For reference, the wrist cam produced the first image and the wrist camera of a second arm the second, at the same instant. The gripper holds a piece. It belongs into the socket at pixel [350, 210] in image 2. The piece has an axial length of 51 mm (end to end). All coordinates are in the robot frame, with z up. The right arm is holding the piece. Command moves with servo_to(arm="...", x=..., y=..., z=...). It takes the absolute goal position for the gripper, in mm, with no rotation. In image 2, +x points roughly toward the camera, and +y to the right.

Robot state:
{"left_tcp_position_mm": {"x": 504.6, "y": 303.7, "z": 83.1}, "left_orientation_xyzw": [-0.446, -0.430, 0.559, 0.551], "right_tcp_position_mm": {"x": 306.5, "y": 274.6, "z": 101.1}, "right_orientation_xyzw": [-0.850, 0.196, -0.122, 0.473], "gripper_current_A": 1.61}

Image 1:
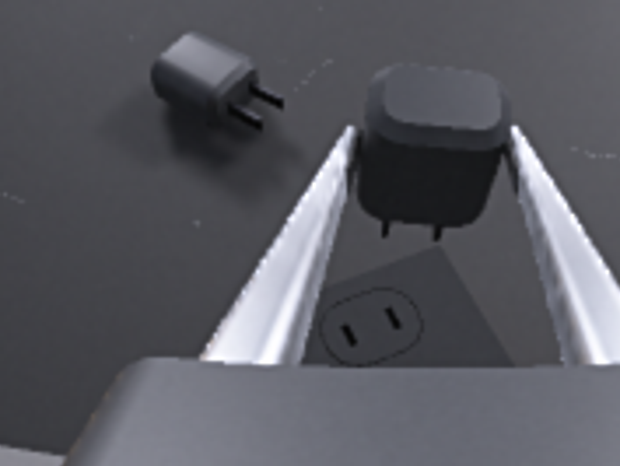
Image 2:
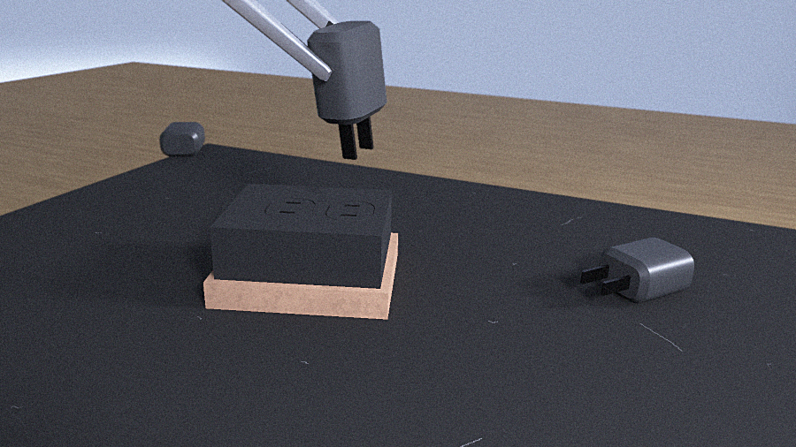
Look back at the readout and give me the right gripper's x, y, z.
{"x": 306.5, "y": 274.6, "z": 101.1}

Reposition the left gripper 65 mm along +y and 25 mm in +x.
servo_to(arm="left", x=529.6, y=368.7, z=83.1)
